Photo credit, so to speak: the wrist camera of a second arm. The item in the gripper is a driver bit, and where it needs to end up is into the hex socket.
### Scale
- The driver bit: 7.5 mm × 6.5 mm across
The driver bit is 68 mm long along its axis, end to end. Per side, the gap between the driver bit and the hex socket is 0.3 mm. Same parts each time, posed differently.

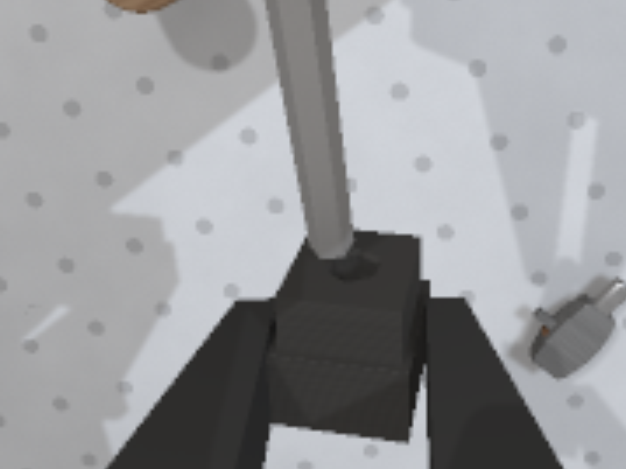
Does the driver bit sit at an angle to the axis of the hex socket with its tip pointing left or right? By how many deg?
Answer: right, 4 degrees

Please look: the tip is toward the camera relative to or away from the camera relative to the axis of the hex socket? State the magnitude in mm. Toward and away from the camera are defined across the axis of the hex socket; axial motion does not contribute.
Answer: away, 2.8 mm
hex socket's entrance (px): [353, 264]
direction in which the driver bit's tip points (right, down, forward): [0.03, 0.74, 0.67]

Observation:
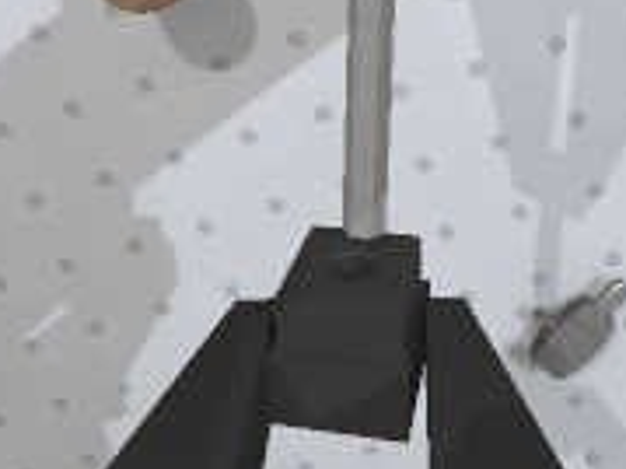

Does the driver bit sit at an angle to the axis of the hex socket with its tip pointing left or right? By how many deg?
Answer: left, 2 degrees

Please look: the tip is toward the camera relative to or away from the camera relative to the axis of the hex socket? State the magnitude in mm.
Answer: away, 4.8 mm
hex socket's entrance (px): [353, 264]
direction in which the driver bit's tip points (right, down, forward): [-0.04, 0.97, 0.22]

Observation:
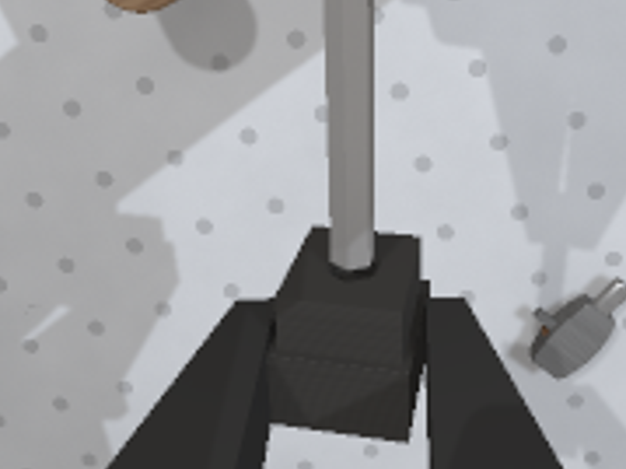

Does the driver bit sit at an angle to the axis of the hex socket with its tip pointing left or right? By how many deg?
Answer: 0 degrees

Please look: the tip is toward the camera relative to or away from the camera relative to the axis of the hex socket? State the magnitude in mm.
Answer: 0.0 mm
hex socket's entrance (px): [353, 264]
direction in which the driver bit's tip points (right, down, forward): [-0.01, 0.93, 0.36]

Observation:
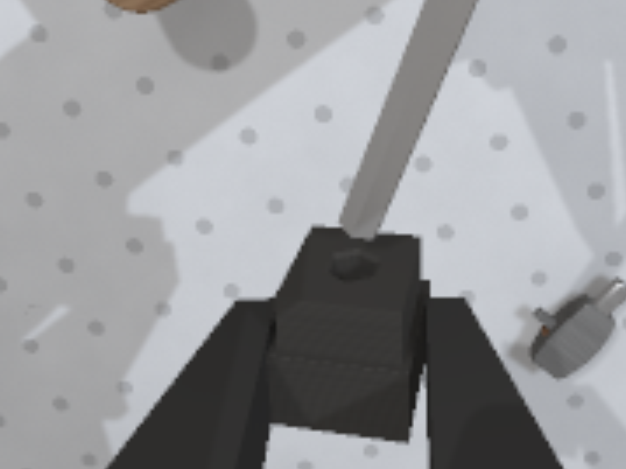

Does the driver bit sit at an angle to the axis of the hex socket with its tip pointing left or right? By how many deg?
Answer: left, 18 degrees

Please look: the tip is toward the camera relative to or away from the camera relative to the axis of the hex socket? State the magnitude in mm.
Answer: away, 3.2 mm
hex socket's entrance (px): [353, 264]
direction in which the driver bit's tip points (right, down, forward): [-0.33, 0.82, 0.47]

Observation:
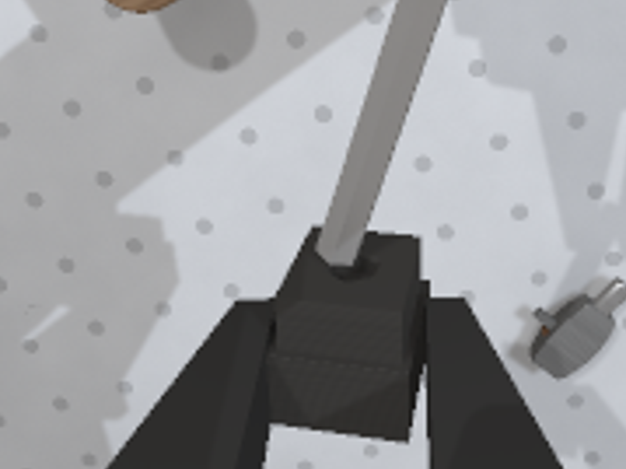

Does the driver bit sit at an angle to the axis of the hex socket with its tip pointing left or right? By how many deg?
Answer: left, 17 degrees

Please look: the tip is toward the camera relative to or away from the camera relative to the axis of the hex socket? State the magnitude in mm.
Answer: away, 1.8 mm
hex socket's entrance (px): [353, 264]
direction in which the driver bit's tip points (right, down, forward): [-0.30, 0.88, 0.37]

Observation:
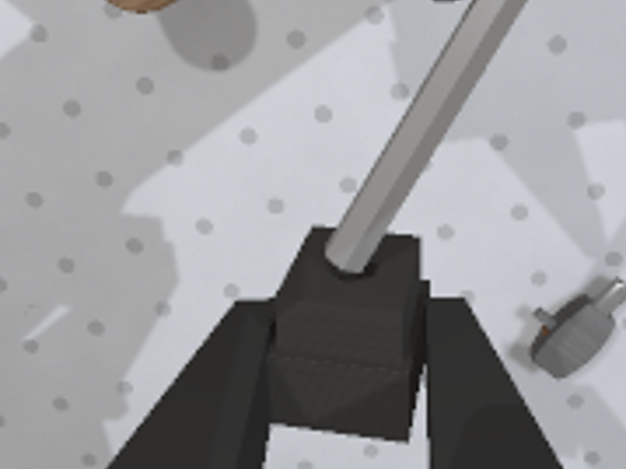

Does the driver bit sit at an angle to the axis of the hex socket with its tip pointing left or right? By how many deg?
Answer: left, 30 degrees

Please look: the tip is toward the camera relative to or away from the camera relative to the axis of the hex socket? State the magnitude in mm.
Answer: toward, 1.3 mm
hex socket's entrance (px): [353, 264]
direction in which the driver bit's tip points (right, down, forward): [-0.50, 0.84, 0.20]

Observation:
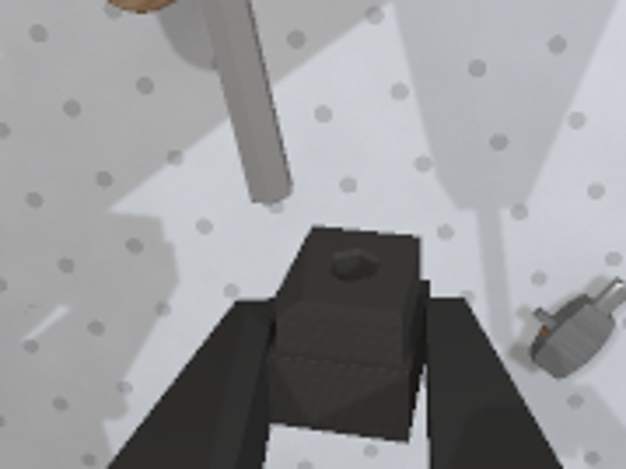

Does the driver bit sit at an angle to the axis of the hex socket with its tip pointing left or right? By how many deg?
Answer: right, 9 degrees

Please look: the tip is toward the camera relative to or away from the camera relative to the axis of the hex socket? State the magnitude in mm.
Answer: away, 4.2 mm
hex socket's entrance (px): [353, 264]
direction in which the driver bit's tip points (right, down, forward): [0.16, 0.93, 0.33]

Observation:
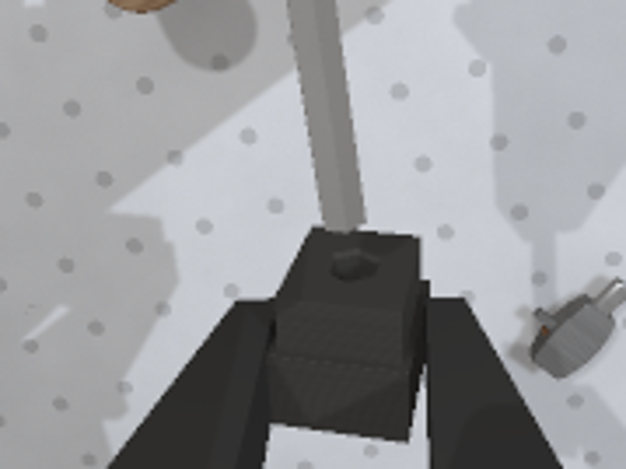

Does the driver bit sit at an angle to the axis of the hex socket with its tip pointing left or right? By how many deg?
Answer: right, 6 degrees

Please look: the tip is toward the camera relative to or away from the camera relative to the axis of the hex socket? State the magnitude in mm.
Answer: toward, 4.0 mm
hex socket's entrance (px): [353, 264]
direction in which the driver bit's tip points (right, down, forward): [0.10, 0.93, 0.36]
